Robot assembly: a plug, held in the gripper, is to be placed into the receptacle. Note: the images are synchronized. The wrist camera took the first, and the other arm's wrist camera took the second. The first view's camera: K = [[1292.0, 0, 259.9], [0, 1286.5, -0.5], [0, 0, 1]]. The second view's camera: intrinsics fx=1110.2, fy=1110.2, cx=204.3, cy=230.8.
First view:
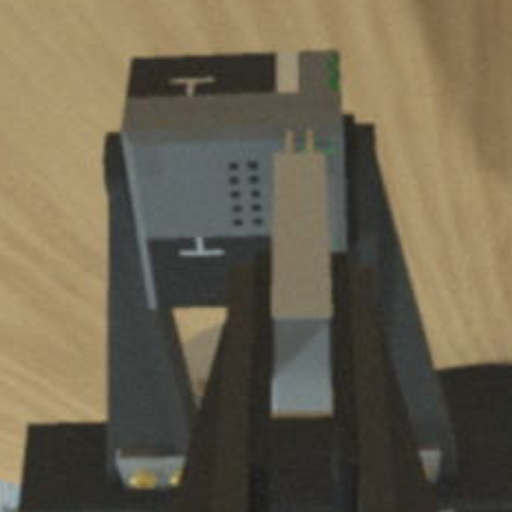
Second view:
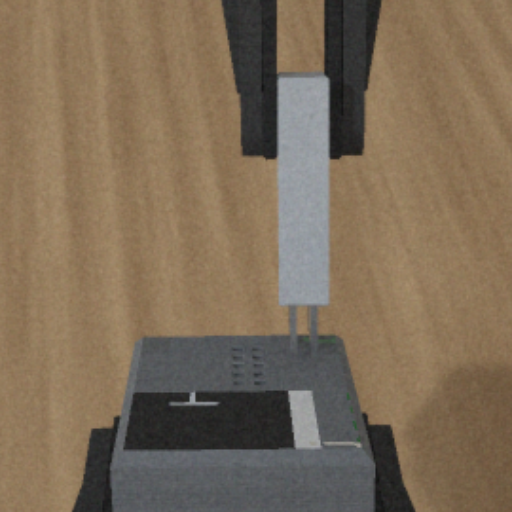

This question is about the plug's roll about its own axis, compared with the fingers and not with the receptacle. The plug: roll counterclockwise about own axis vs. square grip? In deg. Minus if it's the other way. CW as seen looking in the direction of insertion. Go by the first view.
0
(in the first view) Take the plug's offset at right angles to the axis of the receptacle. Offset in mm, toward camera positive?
6 mm
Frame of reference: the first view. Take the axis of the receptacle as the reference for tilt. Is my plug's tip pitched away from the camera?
Yes.
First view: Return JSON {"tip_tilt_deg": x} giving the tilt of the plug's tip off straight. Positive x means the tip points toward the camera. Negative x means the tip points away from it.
{"tip_tilt_deg": -6}
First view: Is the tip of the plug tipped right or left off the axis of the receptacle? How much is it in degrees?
0°
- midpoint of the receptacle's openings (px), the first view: (245, 194)
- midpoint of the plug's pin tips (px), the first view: (299, 165)
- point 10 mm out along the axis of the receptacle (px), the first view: (244, 252)
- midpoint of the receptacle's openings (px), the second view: (248, 364)
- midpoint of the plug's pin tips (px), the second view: (302, 340)
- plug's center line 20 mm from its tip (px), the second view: (302, 187)
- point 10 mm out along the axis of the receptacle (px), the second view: (247, 289)
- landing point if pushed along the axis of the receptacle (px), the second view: (302, 346)
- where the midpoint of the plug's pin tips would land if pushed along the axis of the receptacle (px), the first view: (299, 161)
